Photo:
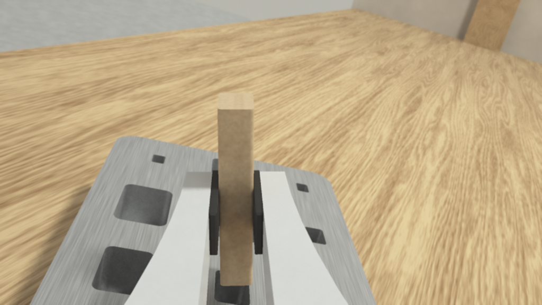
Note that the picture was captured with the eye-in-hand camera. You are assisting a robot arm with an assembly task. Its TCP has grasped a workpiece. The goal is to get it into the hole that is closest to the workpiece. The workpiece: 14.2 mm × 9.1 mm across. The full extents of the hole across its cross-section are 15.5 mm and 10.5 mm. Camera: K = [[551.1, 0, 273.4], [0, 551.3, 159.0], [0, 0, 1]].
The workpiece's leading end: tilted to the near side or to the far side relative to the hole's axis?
far side
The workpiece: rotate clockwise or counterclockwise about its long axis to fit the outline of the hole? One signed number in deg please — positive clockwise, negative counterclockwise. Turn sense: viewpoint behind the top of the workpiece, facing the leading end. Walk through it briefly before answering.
Across its leading end, its midline runs from [220, 271] to [251, 270]
Matched to the hole, that would run from [220, 271] to [251, 270]
So it's rolled about 0°
So: 0
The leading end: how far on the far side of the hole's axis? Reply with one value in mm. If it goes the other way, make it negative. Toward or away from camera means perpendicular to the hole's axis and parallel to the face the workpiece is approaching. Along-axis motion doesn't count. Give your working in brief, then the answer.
Leading end at [236, 271], hole at [232, 287]
Gap along the axis ≈ 5.2 mm
Pushed straight in, it lands at [232, 285]
Its miss has a component of 1.8 px to the far side
Scale that way ≈ 2.0 px/mm
Offset = 1.8 / 2.0 = 0.9 mm
So: 0.9
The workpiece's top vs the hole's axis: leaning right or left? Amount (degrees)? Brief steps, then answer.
Leading end at [236, 271]
50 mm back along its center line: [235, 109]
If it were straight, that would be at [278, 113]
The difference has a component of 42.1 px left
At about 3.85 px/mm, that's 42.1 / 3.85 = 10.9 mm
Its top leans asin(10.9 / 50) = 13° that way, so its leading end points right
So: left, 13 degrees
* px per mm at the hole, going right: 3.4
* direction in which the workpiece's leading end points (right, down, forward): [-0.03, 0.92, 0.40]
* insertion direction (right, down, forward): [-0.25, 0.90, 0.37]
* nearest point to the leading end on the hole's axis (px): [236, 272]
